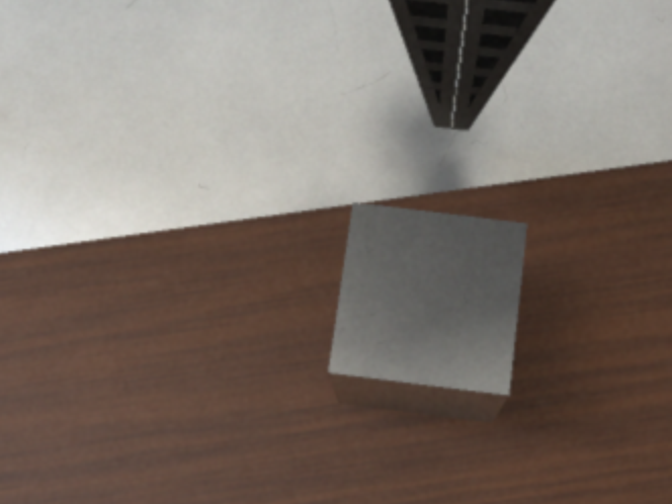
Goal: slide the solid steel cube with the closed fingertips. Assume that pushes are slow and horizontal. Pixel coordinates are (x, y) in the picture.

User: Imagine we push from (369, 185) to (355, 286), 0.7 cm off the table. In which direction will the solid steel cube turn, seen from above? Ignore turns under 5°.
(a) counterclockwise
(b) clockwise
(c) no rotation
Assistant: a
